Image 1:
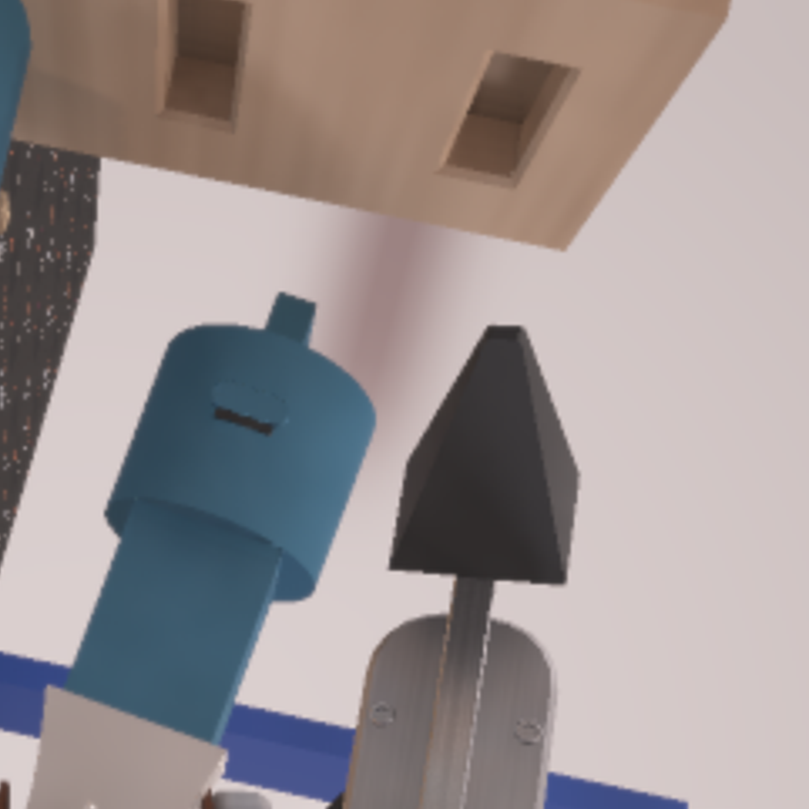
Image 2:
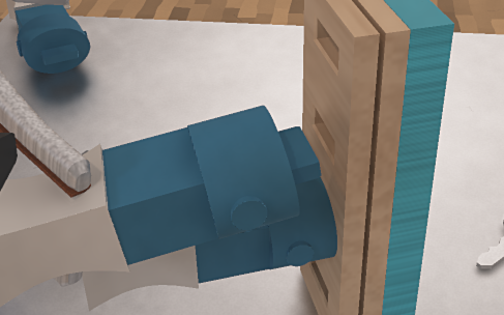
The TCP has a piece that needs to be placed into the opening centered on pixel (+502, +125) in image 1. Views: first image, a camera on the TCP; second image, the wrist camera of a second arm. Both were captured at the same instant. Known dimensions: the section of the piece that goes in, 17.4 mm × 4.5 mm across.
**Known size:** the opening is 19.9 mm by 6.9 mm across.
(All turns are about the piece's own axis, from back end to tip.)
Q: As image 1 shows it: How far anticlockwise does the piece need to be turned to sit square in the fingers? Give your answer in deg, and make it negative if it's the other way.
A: -5

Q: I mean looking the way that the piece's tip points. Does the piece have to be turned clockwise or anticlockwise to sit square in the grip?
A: clockwise
